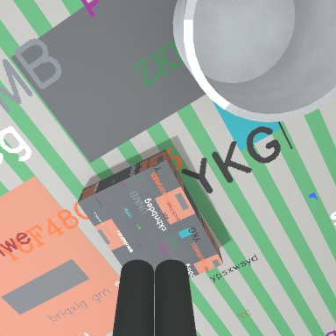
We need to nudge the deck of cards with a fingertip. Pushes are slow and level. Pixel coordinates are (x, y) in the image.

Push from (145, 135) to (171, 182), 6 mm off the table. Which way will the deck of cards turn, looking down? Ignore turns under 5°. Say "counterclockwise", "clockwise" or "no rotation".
clockwise
